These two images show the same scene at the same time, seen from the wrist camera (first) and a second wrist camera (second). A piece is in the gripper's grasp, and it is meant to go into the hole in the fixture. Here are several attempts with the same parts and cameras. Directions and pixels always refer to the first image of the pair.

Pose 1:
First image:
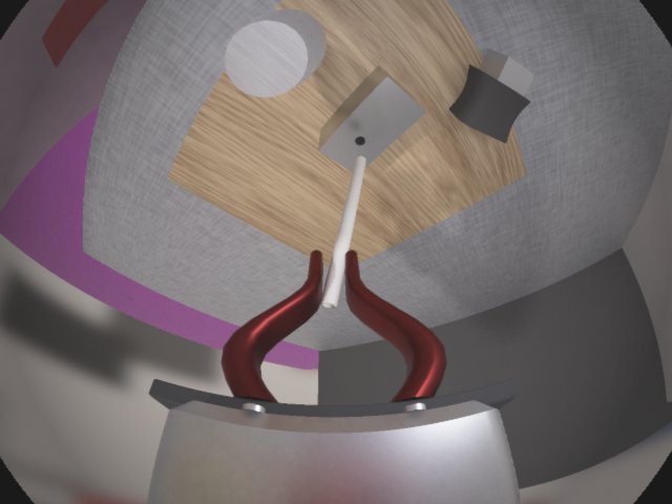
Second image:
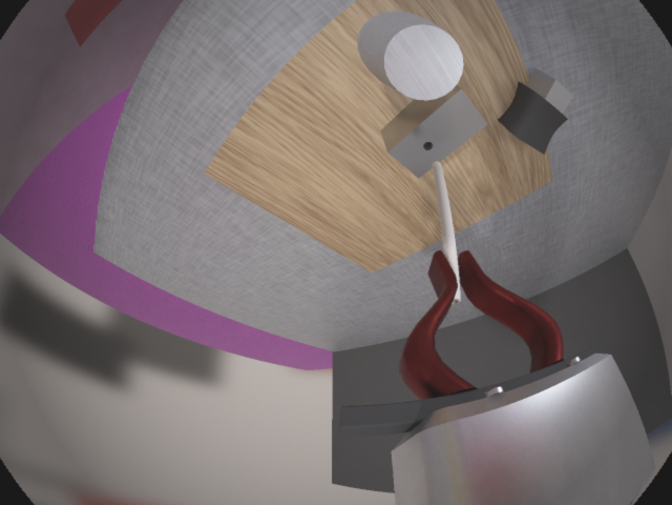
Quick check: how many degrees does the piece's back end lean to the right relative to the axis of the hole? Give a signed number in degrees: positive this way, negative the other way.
-11
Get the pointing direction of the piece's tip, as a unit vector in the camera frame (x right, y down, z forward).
[0.20, -0.79, 0.57]

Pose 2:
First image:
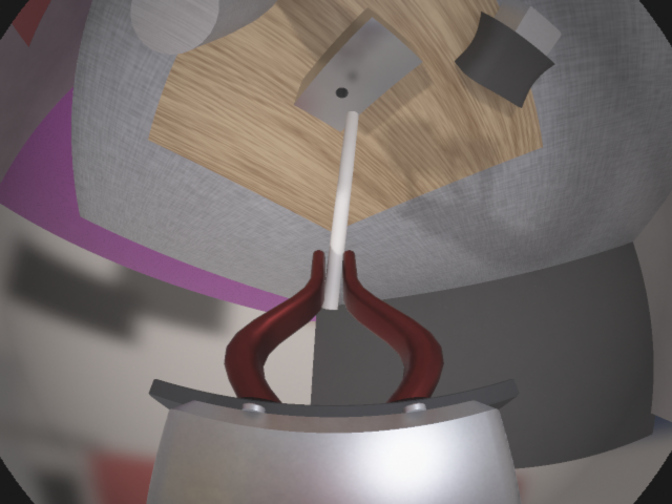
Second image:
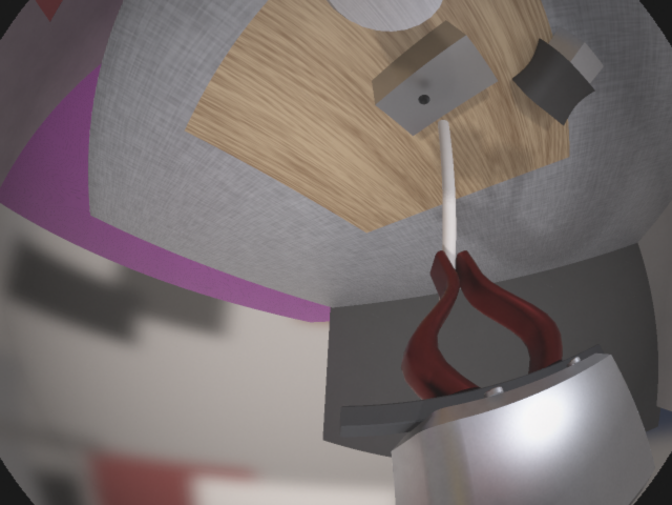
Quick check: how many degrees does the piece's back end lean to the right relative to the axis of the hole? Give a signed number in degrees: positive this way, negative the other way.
-4
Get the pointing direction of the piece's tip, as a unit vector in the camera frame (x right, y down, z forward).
[0.12, -0.98, 0.16]

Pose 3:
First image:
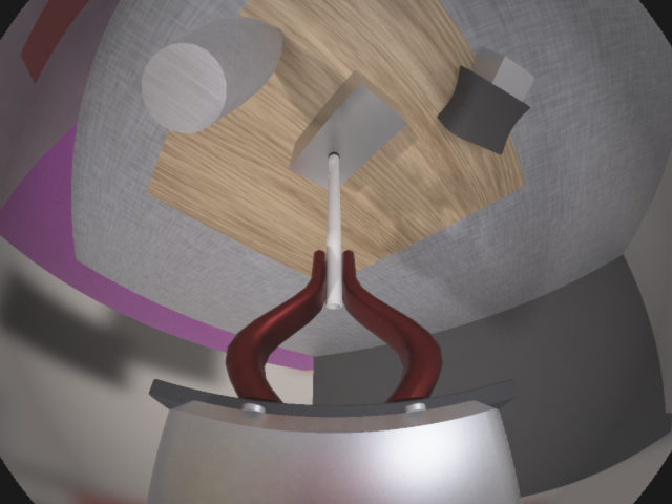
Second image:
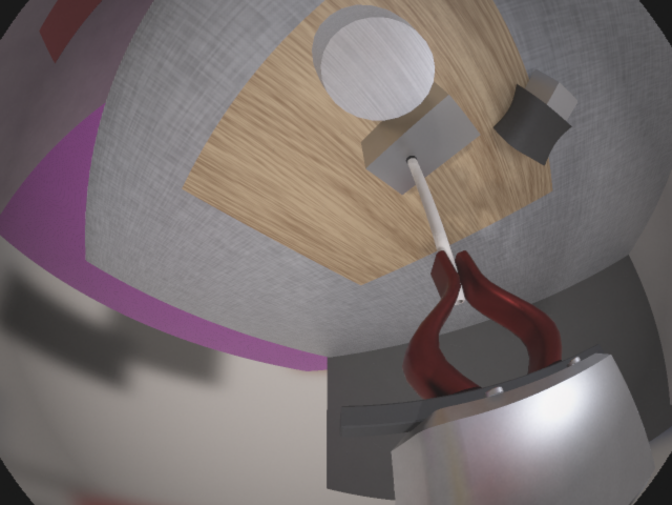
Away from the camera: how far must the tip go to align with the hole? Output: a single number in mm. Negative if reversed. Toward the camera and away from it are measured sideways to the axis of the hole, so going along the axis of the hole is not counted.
0.0
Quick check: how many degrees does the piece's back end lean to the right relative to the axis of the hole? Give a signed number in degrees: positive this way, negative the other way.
0
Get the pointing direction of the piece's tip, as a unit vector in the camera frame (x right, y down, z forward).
[0.00, -0.81, 0.59]

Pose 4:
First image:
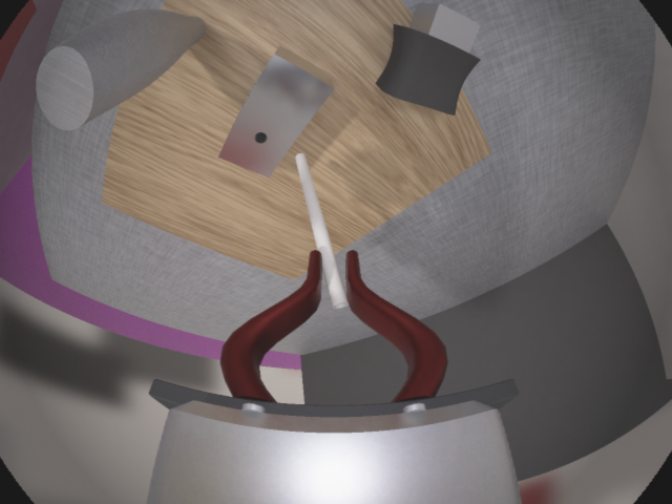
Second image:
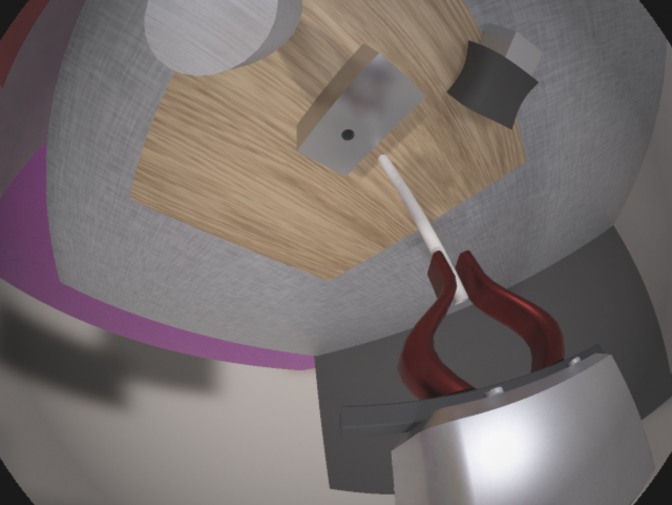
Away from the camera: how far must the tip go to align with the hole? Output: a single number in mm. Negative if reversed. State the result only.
-11.9
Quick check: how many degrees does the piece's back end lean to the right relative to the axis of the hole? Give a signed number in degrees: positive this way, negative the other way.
+7
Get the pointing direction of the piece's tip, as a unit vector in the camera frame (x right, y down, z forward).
[-0.24, -0.81, 0.54]

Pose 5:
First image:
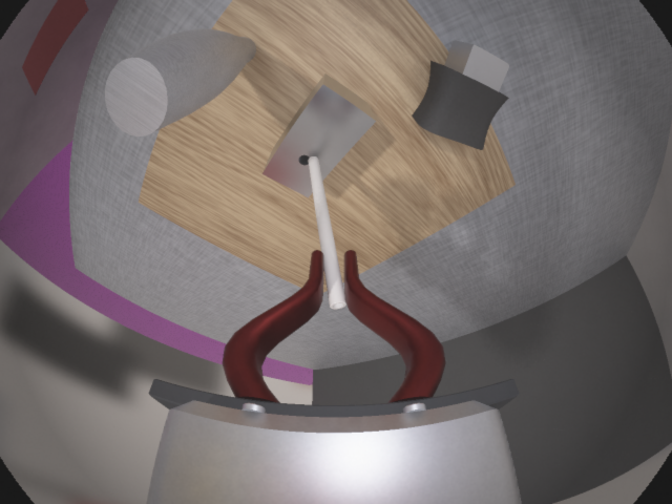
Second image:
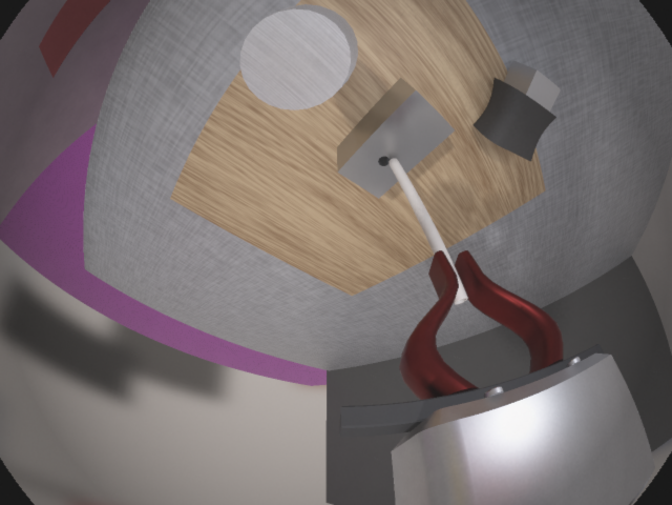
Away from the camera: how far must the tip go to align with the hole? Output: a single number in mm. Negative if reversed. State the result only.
+2.0
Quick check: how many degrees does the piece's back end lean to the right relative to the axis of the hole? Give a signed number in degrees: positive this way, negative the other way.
+9
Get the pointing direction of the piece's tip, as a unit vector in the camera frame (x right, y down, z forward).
[-0.15, -0.80, 0.59]

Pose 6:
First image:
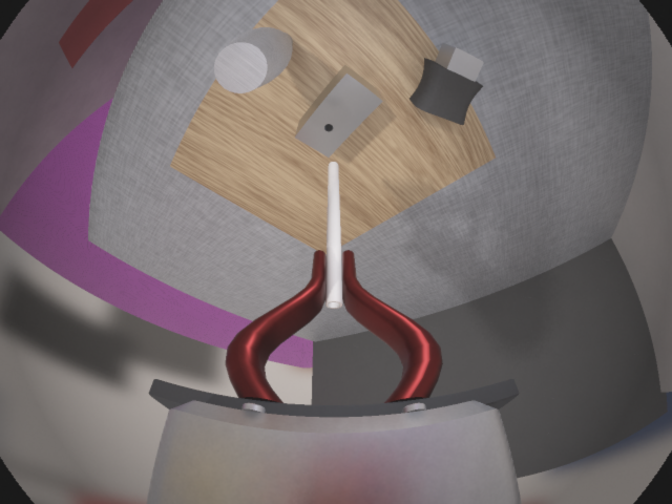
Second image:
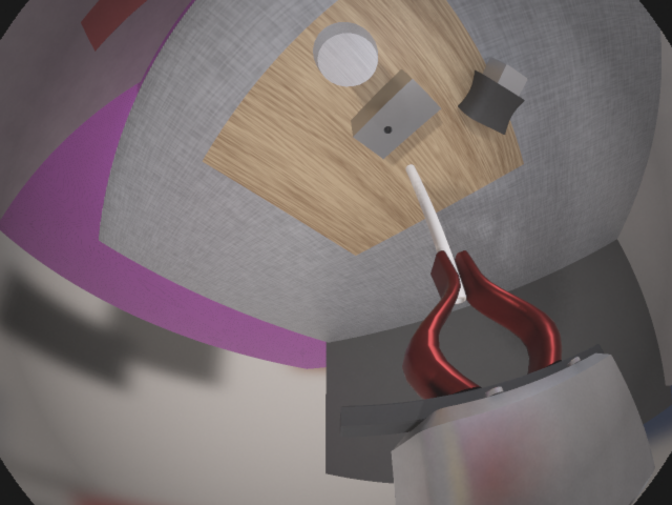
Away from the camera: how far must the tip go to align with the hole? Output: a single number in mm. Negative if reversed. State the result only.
+3.4
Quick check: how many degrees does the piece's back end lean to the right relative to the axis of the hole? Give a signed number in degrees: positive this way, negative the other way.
0
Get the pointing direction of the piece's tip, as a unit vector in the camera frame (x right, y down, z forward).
[0.00, -0.77, 0.64]
